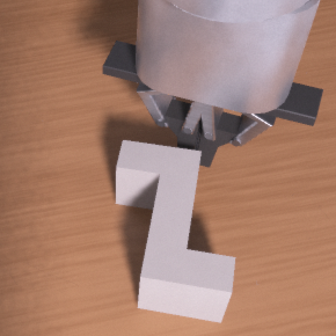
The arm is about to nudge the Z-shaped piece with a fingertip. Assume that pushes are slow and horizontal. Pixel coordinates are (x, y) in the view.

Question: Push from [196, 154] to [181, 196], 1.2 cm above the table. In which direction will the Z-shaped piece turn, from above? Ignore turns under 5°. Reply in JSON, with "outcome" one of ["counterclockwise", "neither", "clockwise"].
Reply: {"outcome": "neither"}
